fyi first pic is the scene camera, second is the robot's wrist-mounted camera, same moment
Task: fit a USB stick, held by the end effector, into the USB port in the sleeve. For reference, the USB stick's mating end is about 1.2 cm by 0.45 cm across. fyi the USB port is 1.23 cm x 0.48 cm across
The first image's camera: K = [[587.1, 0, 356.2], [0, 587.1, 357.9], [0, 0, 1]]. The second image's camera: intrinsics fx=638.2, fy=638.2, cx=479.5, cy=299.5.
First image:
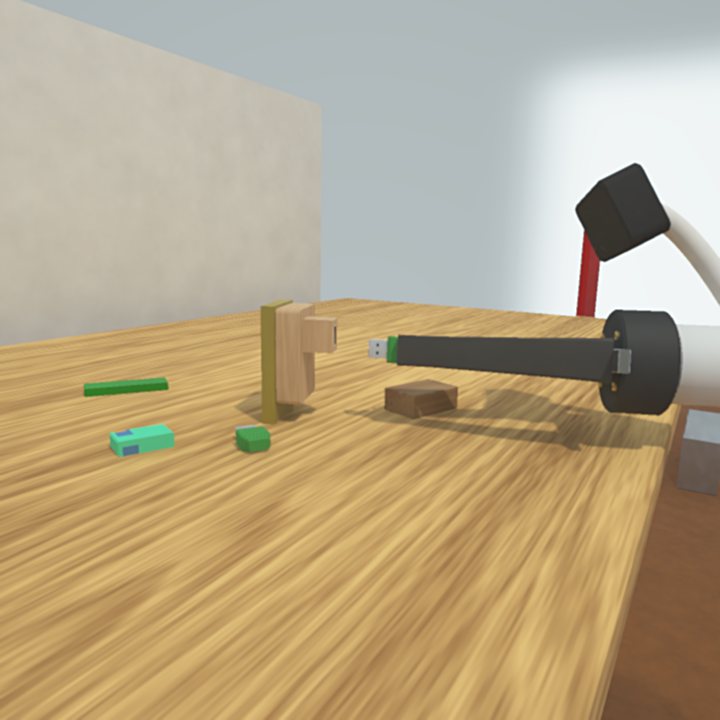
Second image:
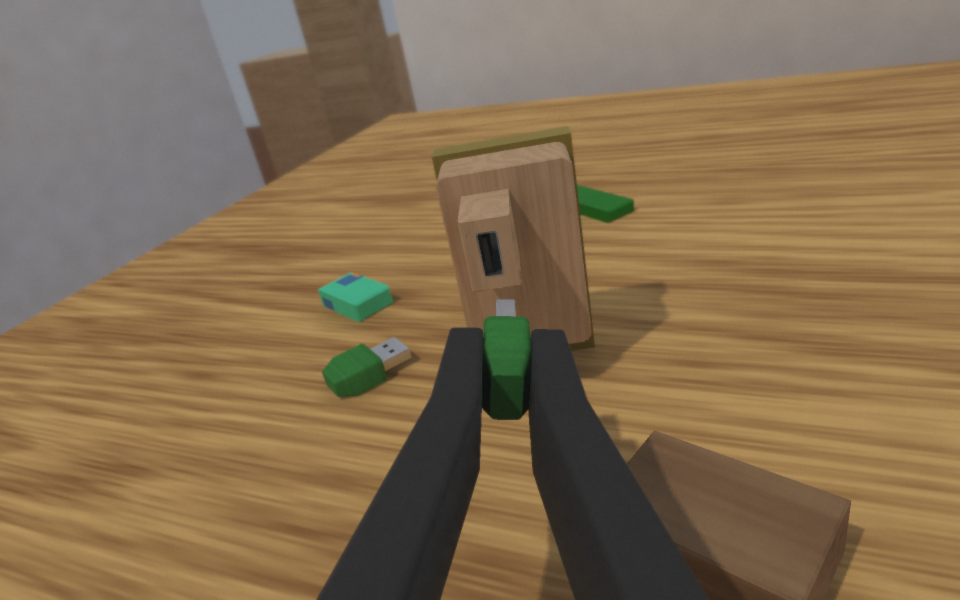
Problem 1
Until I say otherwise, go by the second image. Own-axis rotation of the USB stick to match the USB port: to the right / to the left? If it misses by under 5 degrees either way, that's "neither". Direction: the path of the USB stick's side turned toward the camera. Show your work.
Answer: Across its tip, its midline runs from (495, 320) to (514, 321)
Matched to the USB port, that would run from (495, 322) to (514, 319)
So it's rolled about 11° to the right
Final answer: Left
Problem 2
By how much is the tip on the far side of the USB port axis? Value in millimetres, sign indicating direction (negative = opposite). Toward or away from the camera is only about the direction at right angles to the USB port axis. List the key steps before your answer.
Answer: The second image: tip at (505, 320), USB port at (490, 254)
The first image: tip at (369, 348), USB port at (335, 335)
Let g be the gap along the axis, d the offset away from the second image's camera, and s the offset to the right in the second image
s ≈ 3.7 mm
In the second image it looks 15.9 mm out along the axis: 0.42 g + 0.91 d - 0.02 s = 15.9
In the first image it looks 22.4 mm out along the axis: 0.98 g + 0.21 s = 22.4
Solving: g = 22.1 mm, d = 7.4 mm
Final answer: 7.4
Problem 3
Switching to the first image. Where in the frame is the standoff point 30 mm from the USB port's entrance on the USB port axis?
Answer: (381, 337)
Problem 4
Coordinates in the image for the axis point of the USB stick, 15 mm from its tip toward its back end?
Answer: (392, 349)
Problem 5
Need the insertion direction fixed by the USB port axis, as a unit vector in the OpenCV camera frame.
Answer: [-0.98, -0.05, 0.17]
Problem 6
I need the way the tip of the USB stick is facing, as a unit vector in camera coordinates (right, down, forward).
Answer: [-0.98, -0.05, 0.17]
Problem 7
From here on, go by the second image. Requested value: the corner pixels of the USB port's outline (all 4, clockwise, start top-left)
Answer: (477, 234), (495, 232), (503, 273), (485, 276)
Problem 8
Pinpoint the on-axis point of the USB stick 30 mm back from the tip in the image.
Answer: (506, 396)
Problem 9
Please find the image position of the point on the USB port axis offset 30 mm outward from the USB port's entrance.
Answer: (489, 310)
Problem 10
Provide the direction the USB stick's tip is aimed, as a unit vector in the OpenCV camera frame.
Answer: [0.02, -0.48, 0.88]
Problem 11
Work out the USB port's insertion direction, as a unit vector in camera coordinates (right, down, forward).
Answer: [0.02, -0.48, 0.88]
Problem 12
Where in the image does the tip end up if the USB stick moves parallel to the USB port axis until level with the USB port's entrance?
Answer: (504, 279)
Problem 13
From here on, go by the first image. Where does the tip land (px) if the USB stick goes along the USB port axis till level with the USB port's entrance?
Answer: (335, 346)
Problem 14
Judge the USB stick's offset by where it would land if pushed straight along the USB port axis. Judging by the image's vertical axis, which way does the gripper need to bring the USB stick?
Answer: Up
